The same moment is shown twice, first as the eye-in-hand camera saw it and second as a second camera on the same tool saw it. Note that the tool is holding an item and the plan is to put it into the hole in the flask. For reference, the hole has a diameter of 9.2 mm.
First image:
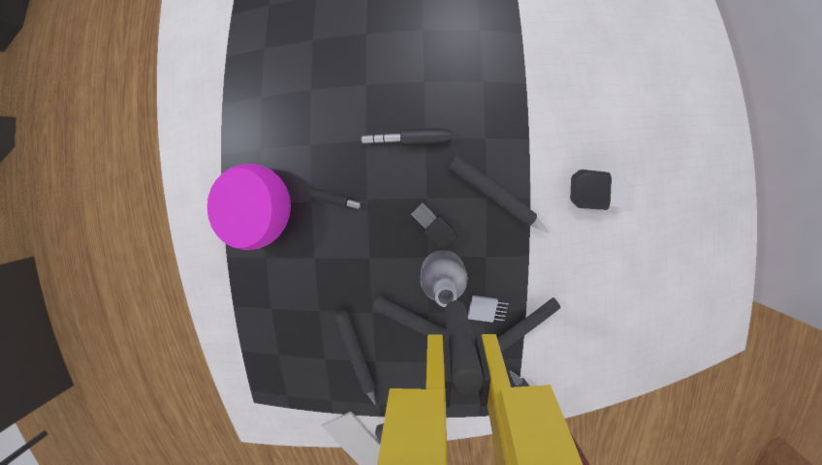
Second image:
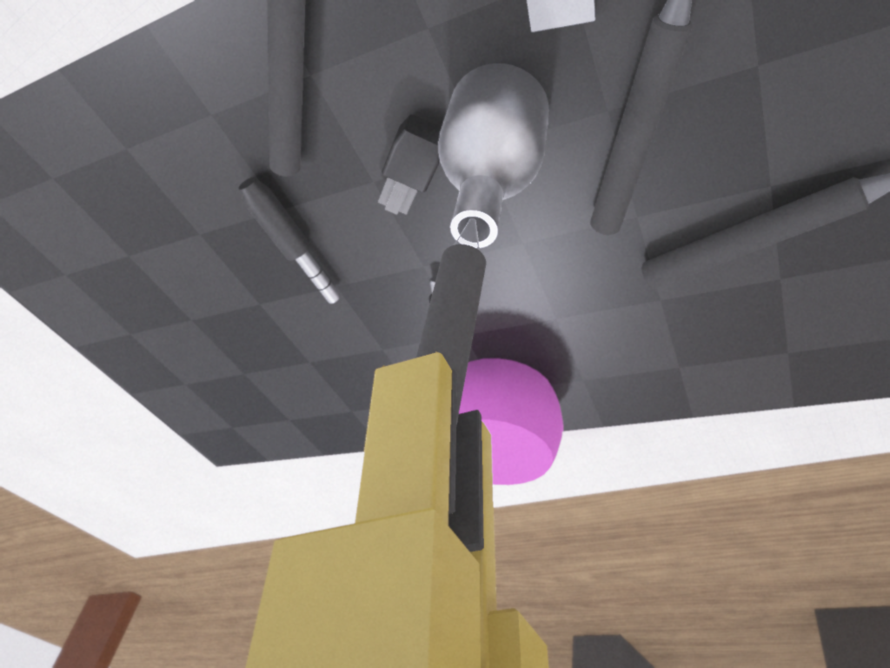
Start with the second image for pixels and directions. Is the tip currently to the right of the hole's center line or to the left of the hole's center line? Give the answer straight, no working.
Left
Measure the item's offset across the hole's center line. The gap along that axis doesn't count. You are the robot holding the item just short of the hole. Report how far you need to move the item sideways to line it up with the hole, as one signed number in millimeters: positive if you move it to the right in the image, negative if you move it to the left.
+0.8 mm
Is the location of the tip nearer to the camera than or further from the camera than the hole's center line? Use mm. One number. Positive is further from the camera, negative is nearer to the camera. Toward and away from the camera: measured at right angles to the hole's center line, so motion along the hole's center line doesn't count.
-4.5
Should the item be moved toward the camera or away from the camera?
away from the camera
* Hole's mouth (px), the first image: (446, 296)
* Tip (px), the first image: (453, 300)
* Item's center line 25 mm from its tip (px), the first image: (456, 315)
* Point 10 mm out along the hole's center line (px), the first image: (446, 302)
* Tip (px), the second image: (472, 220)
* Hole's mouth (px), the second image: (473, 229)
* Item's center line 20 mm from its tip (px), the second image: (461, 271)
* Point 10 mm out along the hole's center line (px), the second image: (468, 253)
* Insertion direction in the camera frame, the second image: [0.16, -0.74, 0.66]
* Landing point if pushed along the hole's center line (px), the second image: (473, 216)
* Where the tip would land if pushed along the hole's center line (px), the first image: (453, 299)
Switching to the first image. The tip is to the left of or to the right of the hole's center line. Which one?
Right
